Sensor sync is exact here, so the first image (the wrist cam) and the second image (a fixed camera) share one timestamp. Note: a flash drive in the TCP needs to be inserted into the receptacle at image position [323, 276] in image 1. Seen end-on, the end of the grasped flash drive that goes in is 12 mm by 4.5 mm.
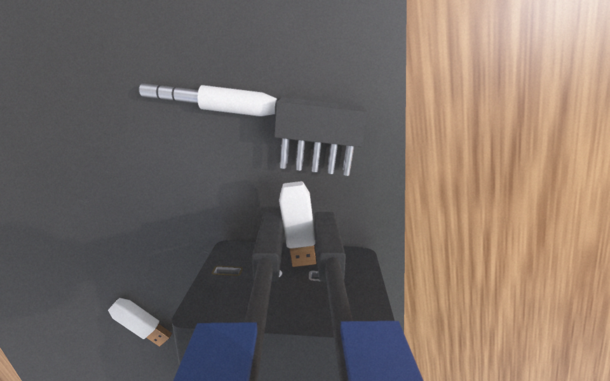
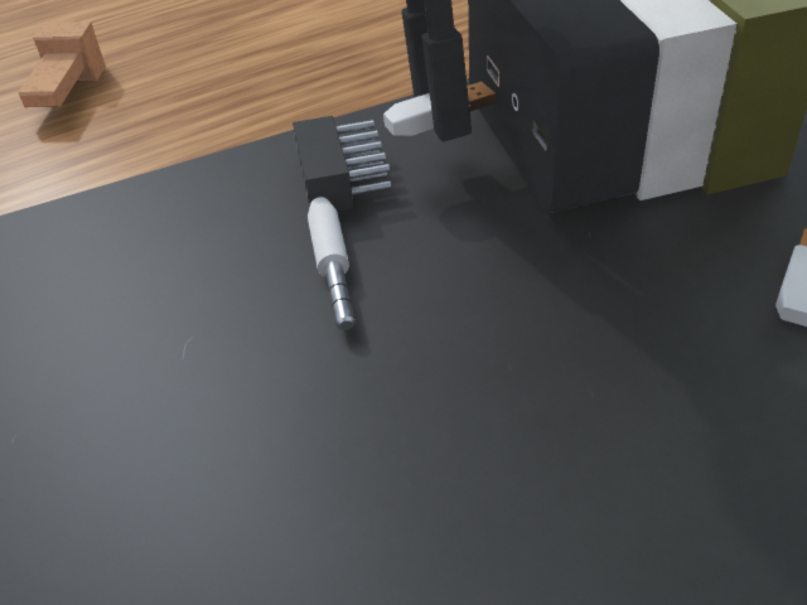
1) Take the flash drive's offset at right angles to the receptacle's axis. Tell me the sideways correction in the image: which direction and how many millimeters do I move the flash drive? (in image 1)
Right, 10 mm

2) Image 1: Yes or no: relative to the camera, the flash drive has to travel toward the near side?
Yes

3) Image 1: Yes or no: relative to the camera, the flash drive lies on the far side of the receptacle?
Yes

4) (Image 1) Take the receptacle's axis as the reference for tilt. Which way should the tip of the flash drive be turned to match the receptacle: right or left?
Left

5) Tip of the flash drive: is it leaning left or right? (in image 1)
Right.

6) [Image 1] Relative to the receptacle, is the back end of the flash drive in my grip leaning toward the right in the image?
No

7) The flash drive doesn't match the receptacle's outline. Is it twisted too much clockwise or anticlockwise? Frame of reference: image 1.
anticlockwise

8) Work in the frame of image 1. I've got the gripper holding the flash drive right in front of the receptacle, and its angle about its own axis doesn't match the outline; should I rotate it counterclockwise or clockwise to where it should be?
Rotate it 4° clockwise.

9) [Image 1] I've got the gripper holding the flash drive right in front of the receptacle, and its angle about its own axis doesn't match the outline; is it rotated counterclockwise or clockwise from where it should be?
It's rotated 4° counterclockwise from where it should be.
